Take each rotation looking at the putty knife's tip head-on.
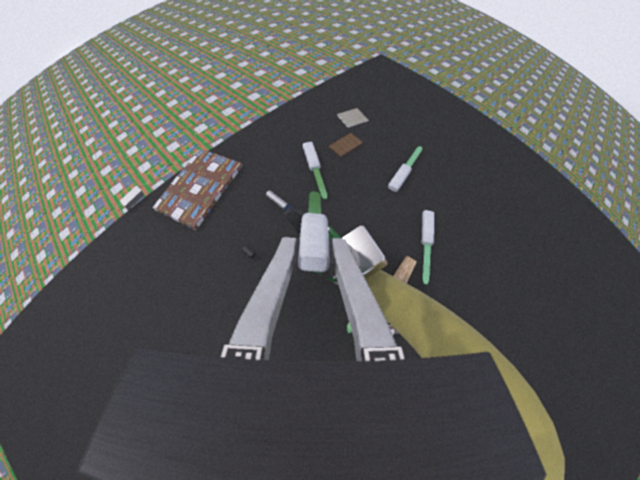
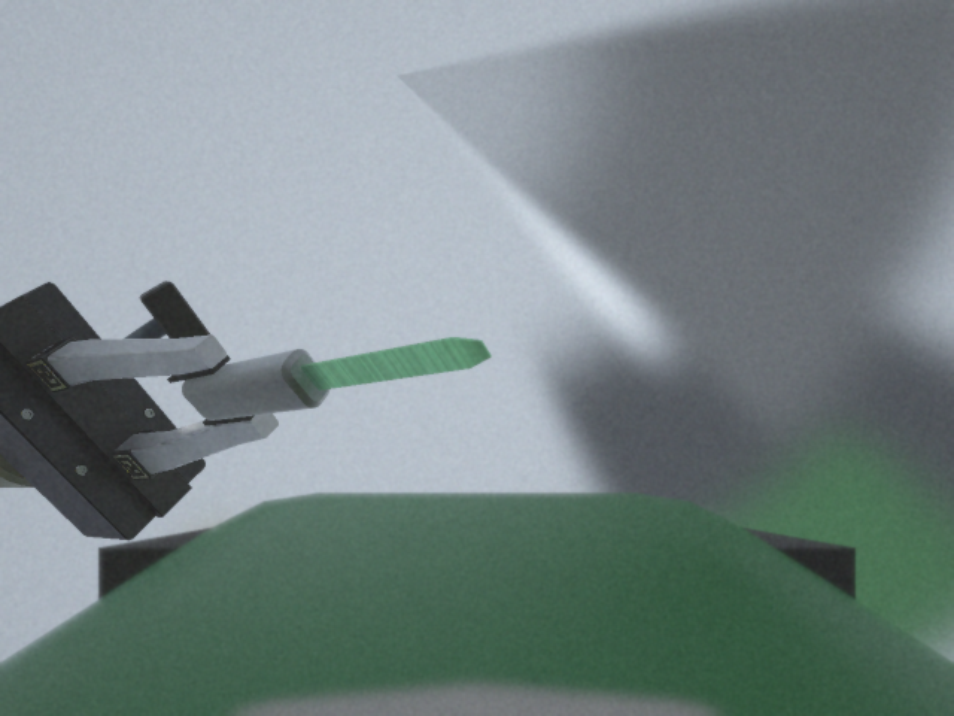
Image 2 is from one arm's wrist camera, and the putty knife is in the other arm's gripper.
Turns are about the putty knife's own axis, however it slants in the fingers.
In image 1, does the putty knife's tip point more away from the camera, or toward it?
away
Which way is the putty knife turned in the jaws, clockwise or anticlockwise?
anticlockwise
